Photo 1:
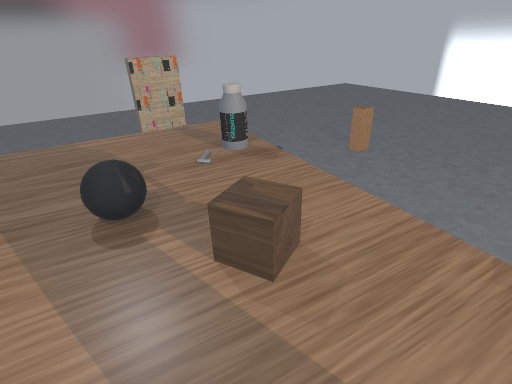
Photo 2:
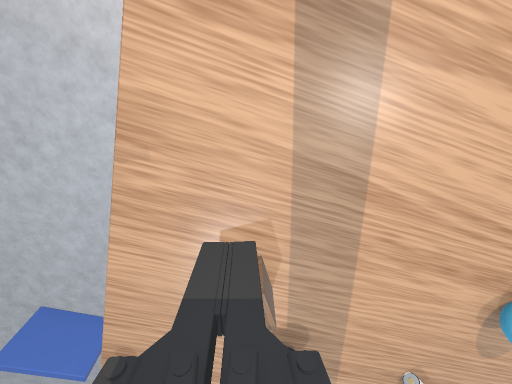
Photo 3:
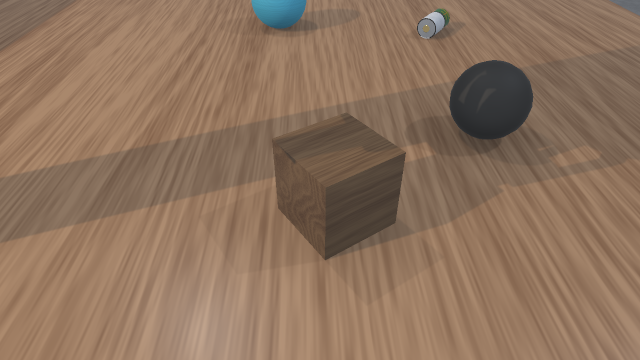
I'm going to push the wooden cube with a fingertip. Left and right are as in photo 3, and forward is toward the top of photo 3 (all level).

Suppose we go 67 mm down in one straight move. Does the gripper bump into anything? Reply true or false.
false
